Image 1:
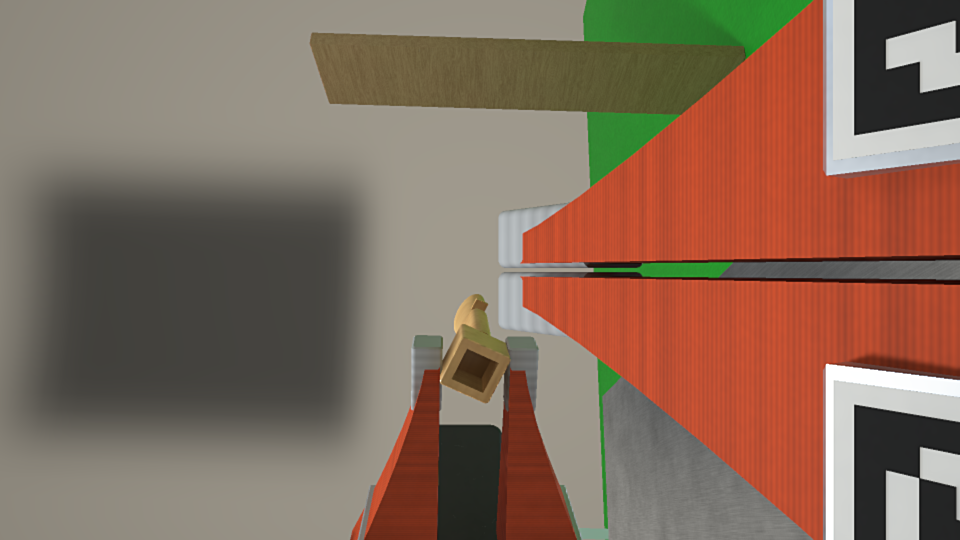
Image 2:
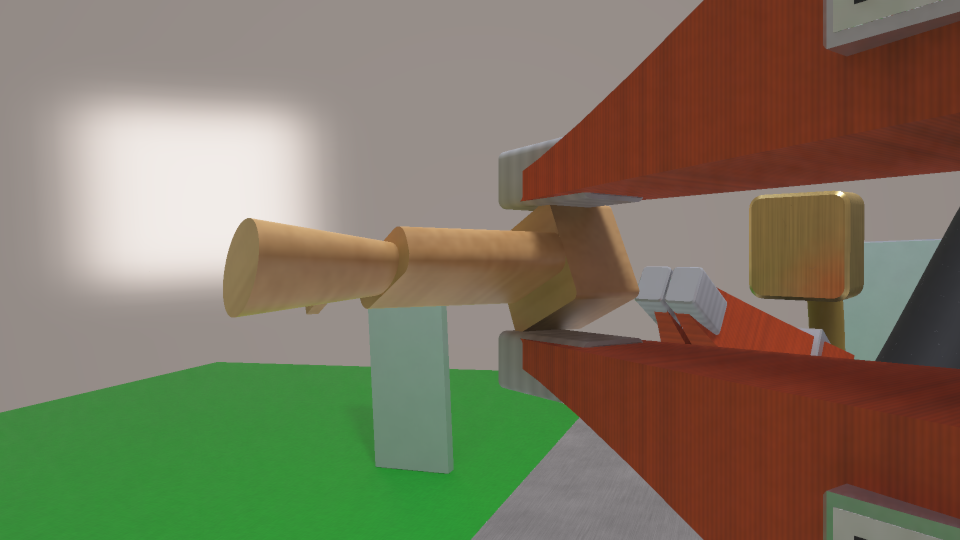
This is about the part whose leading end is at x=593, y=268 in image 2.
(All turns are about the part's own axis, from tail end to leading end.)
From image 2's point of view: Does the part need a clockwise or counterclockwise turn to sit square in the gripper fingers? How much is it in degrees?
clockwise, 25 degrees
